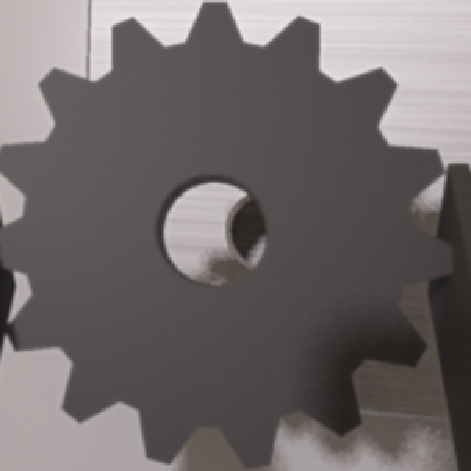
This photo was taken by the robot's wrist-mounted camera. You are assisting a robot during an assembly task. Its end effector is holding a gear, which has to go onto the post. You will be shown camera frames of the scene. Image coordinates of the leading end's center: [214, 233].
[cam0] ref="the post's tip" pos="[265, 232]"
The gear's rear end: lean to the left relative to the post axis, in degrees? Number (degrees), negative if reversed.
-7

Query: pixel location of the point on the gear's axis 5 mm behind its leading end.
[213, 231]

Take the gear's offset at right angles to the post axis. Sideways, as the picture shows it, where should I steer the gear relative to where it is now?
Further right

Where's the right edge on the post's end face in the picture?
[300, 233]

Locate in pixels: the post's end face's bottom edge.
[265, 266]

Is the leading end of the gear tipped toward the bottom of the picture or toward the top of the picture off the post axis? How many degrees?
Down, 8°

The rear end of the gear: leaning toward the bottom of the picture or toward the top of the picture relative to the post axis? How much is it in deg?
Up, 8°

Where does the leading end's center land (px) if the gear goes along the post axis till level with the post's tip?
[241, 216]

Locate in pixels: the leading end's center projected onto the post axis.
[243, 252]

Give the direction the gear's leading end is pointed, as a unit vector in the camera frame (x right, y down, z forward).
[0.15, 0.10, 0.98]

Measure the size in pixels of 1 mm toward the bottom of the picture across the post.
8.9

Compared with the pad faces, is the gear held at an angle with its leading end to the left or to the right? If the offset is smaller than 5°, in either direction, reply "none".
none
